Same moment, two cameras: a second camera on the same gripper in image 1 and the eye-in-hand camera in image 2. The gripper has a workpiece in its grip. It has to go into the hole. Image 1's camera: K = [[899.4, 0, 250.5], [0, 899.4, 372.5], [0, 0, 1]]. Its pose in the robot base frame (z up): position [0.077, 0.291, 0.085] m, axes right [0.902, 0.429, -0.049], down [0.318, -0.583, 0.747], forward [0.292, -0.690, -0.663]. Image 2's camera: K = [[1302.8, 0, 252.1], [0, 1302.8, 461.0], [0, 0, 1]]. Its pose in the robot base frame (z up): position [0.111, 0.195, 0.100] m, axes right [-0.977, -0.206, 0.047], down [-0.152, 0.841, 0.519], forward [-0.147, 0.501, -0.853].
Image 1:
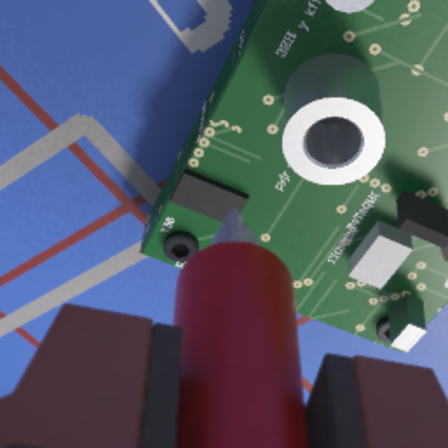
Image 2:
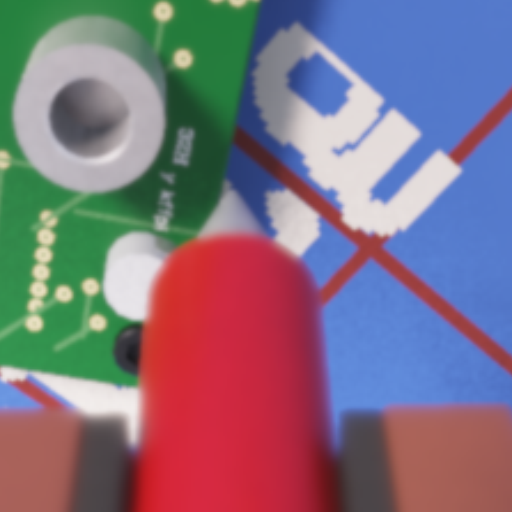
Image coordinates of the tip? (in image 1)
(234, 211)
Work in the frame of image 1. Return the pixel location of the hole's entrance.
(333, 143)
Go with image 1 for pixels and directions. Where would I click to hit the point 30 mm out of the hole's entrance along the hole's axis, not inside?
(336, 298)
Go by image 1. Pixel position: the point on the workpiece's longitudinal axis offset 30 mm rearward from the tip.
(235, 377)
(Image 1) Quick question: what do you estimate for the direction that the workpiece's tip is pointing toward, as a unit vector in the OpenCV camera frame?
[-0.02, -0.65, 0.76]
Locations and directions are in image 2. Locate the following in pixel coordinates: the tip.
(232, 194)
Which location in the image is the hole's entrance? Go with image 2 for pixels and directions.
(89, 120)
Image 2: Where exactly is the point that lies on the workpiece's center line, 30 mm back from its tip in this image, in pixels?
(234, 431)
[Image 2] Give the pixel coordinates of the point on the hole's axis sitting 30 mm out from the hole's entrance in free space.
(64, 243)
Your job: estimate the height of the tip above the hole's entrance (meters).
0.019 m
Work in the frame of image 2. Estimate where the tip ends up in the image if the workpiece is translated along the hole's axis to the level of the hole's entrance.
(225, 122)
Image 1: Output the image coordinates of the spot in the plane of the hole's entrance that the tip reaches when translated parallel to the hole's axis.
(243, 119)
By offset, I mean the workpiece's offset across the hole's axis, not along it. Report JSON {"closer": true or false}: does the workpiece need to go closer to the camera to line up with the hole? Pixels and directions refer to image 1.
{"closer": false}
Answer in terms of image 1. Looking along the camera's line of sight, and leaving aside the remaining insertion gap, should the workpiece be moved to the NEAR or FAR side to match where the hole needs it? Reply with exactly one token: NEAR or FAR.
FAR
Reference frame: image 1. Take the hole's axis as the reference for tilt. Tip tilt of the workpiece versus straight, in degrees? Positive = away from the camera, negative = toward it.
+8°
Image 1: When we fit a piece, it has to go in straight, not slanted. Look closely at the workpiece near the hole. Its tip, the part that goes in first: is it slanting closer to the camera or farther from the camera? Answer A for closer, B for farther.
B
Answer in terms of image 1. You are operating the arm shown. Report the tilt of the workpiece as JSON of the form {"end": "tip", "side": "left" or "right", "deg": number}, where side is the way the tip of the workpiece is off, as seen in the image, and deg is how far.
{"end": "tip", "side": "left", "deg": 4}
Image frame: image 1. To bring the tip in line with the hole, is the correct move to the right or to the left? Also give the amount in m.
Right, 0.012 m
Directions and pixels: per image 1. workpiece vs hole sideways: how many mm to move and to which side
12 mm, right
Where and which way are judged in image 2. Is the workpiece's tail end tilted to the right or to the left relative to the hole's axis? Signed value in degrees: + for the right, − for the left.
-1
